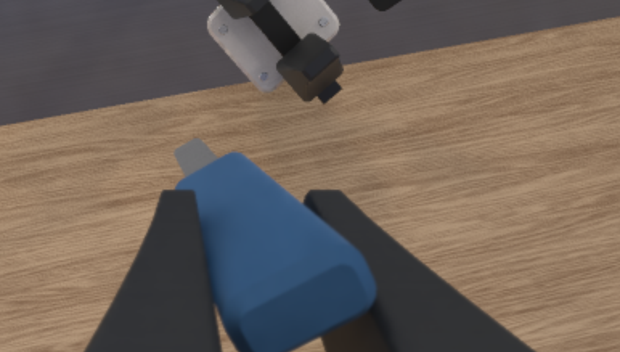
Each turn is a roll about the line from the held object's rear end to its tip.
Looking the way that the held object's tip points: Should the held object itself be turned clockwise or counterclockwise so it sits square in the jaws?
Clockwise
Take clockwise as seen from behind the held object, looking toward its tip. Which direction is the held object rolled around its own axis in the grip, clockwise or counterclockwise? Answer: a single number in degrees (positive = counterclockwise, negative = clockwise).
30
